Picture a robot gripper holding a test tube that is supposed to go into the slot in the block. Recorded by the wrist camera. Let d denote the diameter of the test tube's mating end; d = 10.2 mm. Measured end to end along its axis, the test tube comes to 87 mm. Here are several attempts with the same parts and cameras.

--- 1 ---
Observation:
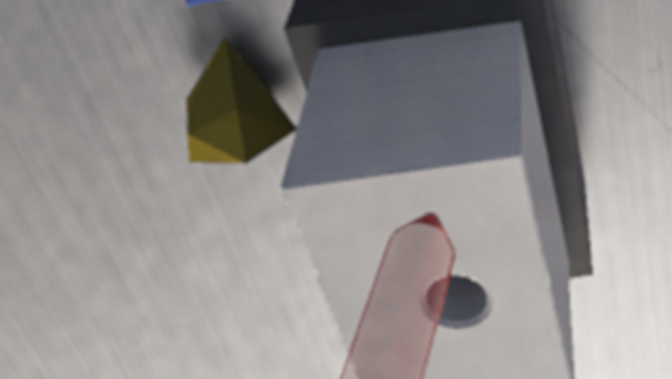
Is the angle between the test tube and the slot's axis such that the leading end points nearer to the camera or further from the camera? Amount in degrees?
further, 2.7°

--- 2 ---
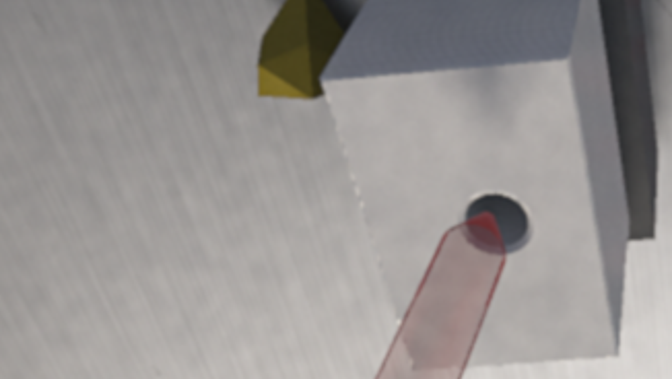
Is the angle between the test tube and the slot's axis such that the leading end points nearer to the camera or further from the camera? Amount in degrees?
nearer, 1.6°
